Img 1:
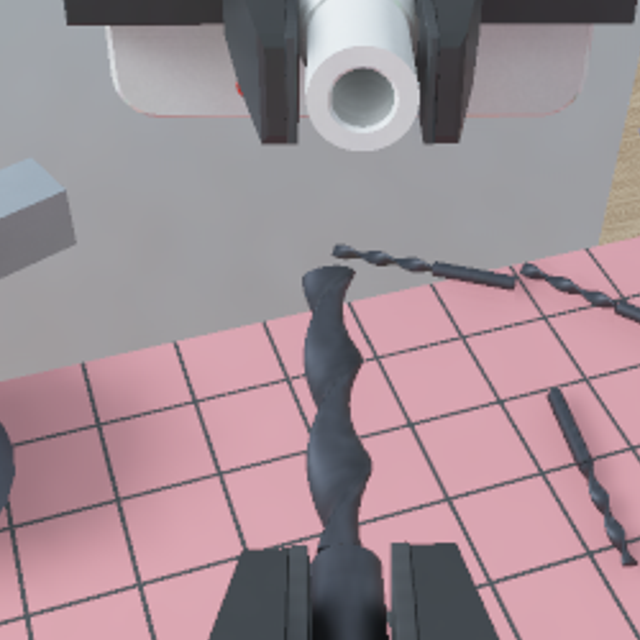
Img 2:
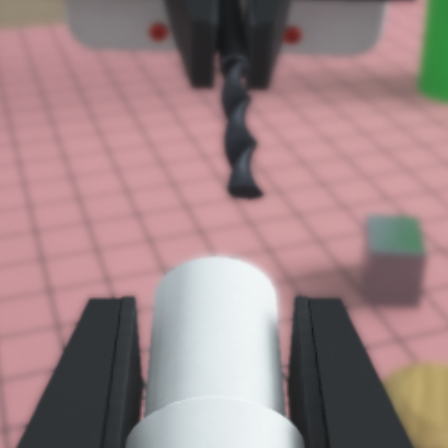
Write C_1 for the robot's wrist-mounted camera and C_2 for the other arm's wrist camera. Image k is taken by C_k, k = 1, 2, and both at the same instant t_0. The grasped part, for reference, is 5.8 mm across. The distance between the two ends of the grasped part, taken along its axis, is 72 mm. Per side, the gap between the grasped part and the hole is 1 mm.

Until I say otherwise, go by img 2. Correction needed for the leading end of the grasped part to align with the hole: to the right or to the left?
left

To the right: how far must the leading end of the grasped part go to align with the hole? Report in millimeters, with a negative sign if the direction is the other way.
-4.3

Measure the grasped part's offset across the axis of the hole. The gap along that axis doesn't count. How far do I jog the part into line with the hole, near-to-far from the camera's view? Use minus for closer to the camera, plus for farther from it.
-6.8 mm

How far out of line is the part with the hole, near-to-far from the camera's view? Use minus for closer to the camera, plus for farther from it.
+6.8 mm

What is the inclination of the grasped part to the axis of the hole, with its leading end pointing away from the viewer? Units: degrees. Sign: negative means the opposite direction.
-1.8

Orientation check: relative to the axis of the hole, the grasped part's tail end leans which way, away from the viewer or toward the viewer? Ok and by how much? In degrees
away, 1.8 deg

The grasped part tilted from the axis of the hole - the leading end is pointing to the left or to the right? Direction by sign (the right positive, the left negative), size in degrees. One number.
1.5
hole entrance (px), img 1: (363, 100)
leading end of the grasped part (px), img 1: (328, 276)
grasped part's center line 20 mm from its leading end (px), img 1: (335, 401)
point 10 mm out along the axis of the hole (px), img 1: (365, 137)
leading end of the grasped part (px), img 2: (245, 193)
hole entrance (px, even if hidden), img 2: (215, 302)
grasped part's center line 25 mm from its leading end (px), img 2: (237, 108)
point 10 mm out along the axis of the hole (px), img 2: (215, 243)
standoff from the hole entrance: 28.8 mm
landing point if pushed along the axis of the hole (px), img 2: (253, 342)
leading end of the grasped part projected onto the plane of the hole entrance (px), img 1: (326, 149)

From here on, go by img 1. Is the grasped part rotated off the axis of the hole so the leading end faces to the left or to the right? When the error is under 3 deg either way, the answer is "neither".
neither
